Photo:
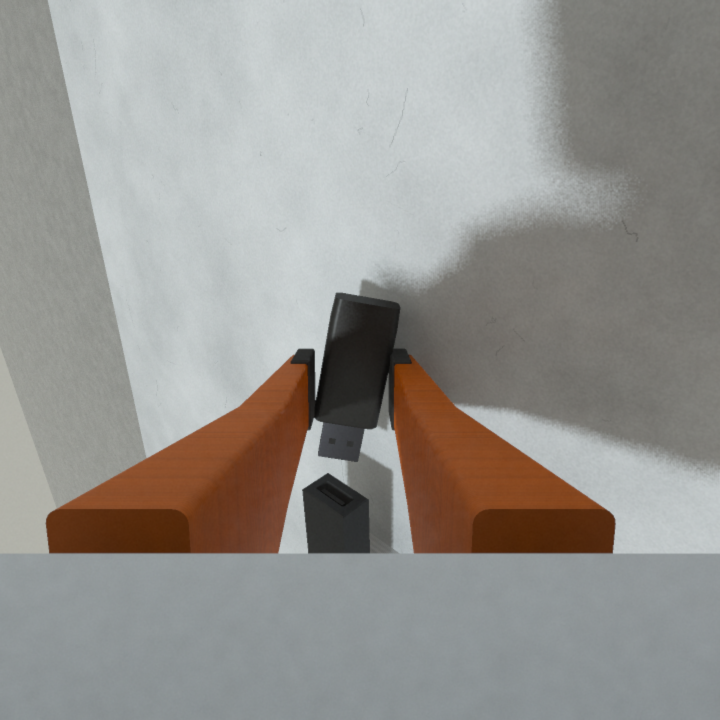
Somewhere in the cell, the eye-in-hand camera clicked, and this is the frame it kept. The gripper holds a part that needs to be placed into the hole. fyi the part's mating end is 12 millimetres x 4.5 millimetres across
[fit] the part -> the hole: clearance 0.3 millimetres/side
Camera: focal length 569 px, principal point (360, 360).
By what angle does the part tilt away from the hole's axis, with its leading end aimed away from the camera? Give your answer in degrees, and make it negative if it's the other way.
-9

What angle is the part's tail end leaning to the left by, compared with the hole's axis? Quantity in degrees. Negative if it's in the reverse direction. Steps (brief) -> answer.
Leading end at (337, 455)
30 mm back along its center line: (355, 362)
If it were straight, that would be at (333, 367)
The difference has a component of 23.5 px to the right
At about 3.63 px/mm, that's 23.5 / 3.63 = 6.5 mm
Its tail end leans asin(6.5 / 30) = 13° that way, so its leading end points to the left
=> -13

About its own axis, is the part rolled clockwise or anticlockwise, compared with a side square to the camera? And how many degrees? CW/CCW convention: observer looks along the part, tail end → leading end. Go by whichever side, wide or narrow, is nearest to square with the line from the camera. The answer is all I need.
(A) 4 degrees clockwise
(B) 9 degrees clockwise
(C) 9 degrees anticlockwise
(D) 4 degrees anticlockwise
D

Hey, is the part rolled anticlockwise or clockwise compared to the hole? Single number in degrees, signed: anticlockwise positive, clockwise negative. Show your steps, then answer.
Across its leading end, its midline runs from (317, 452) to (357, 458)
Matched to the hole, that would run from (324, 446) to (352, 465)
So it's rolled about 45° anticlockwise
=> +45

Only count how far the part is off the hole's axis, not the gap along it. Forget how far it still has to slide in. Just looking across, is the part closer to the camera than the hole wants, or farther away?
closer
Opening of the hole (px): (334, 493)
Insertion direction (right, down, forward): [0.02, 0.88, 0.48]
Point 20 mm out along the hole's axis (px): (331, 441)
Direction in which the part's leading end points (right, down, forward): [-0.18, 0.93, 0.32]
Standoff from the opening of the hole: 16.0 mm
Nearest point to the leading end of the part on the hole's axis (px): (332, 452)
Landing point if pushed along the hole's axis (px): (340, 496)
